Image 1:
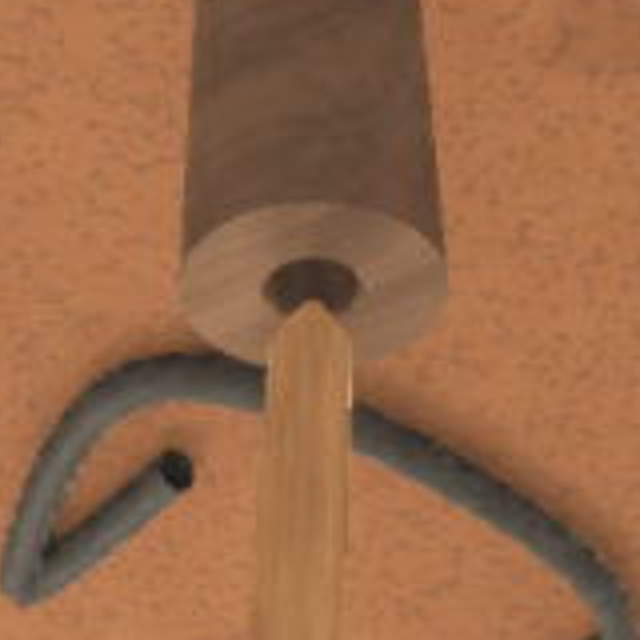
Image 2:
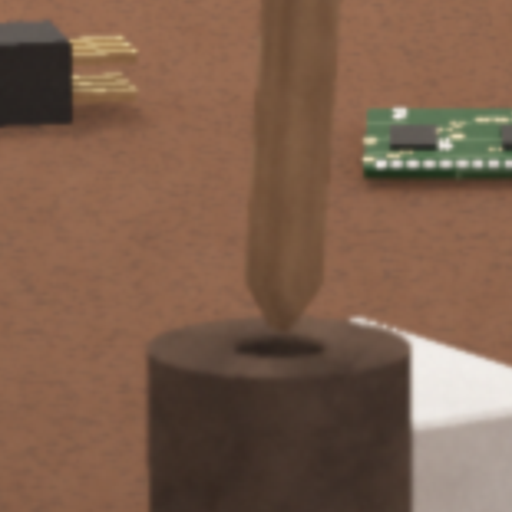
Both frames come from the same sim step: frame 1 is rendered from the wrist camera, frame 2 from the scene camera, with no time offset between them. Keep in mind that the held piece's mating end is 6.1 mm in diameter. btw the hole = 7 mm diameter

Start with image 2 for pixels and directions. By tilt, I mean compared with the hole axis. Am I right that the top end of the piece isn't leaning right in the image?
No
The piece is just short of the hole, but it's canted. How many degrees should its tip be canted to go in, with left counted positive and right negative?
-4°
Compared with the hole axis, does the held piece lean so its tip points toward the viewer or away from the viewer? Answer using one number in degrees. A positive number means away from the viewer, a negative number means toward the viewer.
-1
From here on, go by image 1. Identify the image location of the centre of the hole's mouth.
(313, 290)
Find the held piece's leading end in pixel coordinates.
(313, 306)
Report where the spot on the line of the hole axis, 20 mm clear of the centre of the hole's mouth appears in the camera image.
(318, 551)
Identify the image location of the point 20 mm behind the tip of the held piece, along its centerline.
(299, 566)
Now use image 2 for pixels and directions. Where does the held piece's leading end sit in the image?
(280, 328)
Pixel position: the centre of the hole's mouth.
(279, 346)
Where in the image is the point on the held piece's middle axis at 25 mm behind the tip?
(300, 8)
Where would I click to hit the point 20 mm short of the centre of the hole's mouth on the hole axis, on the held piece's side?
(278, 91)
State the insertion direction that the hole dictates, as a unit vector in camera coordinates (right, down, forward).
[0.02, 0.97, 0.23]
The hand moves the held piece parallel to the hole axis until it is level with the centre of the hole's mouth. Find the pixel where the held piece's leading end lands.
(280, 346)
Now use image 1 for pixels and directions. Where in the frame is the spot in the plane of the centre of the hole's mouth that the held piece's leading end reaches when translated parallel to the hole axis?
(312, 290)
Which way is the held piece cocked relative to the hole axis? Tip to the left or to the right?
right
